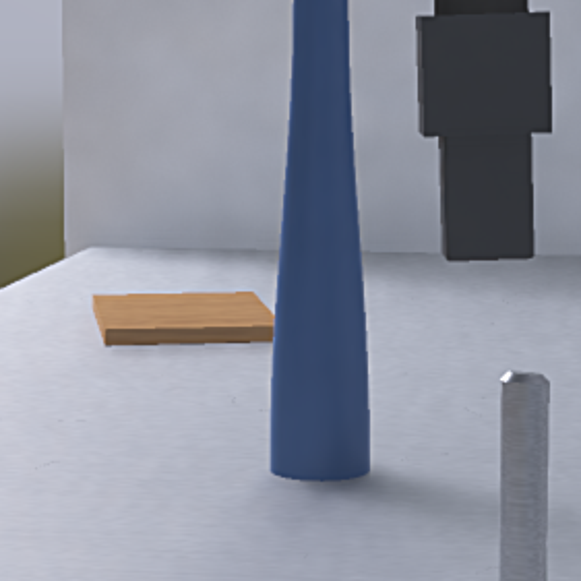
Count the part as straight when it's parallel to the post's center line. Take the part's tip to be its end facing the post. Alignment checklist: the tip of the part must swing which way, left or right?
left
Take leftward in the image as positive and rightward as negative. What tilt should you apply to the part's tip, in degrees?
2°
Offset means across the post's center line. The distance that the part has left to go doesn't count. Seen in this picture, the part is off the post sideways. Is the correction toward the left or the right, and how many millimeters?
Toward the right, 4.8 mm
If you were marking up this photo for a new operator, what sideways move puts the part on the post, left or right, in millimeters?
Right, 4.8 mm
